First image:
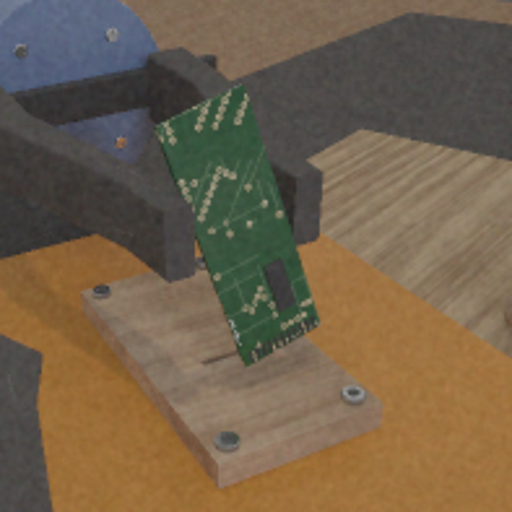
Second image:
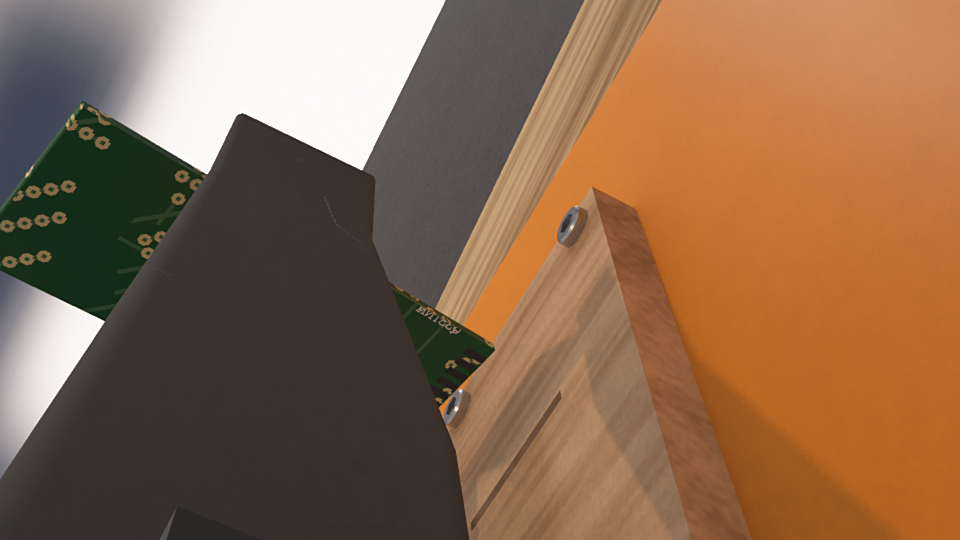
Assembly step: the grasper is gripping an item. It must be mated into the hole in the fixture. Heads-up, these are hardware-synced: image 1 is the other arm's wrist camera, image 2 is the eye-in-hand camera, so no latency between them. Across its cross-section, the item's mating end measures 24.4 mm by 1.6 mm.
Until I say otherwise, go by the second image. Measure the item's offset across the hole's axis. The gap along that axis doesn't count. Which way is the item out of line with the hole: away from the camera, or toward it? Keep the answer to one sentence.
It is out of line away from the camera.

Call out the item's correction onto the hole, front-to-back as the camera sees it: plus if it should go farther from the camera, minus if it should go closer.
-15 mm

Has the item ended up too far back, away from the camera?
Yes

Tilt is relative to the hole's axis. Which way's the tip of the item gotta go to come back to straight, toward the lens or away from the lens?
Toward

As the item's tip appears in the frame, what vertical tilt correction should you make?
Tip tilted up

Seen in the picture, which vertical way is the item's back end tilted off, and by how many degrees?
Up, 3.2°

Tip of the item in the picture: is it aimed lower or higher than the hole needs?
lower

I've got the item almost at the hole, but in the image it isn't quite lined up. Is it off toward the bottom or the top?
top

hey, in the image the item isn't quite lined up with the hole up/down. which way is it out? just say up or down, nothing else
up

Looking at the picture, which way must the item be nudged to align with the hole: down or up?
Down
